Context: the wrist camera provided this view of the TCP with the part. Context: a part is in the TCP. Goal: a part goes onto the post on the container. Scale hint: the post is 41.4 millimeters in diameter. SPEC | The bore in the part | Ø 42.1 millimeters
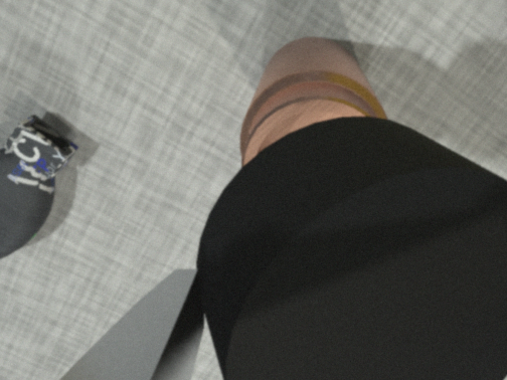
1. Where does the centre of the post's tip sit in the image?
(317, 172)

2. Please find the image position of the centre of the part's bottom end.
(338, 254)

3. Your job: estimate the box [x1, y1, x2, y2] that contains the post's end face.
[244, 99, 390, 236]

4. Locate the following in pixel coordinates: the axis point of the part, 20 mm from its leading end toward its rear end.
(401, 333)

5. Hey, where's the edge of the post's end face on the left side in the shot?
(244, 179)

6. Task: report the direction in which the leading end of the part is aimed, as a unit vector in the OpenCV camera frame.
[-0.34, -0.43, 0.84]

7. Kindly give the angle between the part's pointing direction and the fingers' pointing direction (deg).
20°

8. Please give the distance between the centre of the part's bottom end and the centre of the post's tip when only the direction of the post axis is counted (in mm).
56.5 mm

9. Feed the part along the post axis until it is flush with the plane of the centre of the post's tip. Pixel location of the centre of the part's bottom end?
(325, 143)

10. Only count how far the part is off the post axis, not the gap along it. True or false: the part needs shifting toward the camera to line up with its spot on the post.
False

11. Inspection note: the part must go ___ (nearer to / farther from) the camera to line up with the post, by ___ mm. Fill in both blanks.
Farther from, 8.0 mm

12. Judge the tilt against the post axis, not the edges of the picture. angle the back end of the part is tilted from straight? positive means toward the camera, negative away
-3°

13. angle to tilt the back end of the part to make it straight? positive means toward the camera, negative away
+3°
